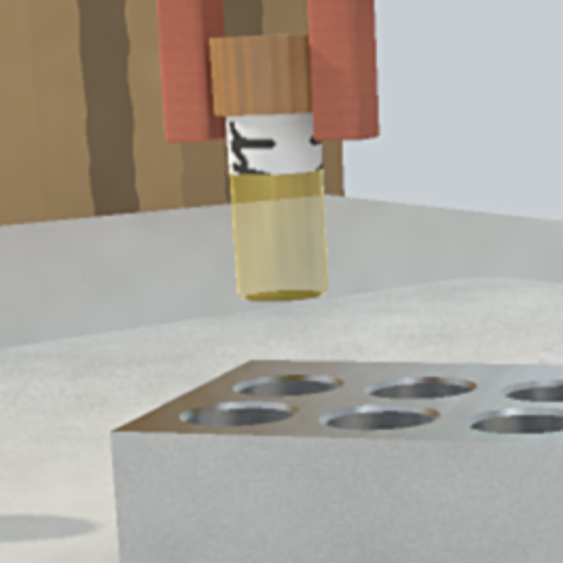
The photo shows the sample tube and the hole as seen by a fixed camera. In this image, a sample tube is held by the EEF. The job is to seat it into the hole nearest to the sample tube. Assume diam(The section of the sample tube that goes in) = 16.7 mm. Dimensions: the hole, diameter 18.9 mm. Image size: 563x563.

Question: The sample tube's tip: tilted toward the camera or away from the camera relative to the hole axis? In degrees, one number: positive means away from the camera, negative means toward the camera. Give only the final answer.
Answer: 0.0

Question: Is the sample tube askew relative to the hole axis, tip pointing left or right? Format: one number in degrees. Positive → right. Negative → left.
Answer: +0.3

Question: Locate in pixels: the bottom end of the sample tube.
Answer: [283, 295]

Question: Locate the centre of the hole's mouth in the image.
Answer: [289, 385]

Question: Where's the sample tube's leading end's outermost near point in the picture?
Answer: [283, 301]

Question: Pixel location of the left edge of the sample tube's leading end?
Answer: [242, 297]

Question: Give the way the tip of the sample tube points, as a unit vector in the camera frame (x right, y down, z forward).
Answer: [0.04, 0.97, 0.23]

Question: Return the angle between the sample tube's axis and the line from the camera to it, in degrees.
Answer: 81.8 degrees

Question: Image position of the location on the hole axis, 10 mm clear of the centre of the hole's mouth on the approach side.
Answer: [286, 332]

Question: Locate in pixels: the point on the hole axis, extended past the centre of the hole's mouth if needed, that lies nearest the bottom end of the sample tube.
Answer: [284, 295]

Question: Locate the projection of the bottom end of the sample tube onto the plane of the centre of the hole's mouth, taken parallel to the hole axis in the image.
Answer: [288, 386]

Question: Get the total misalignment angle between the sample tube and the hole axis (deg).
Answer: 0.3 degrees
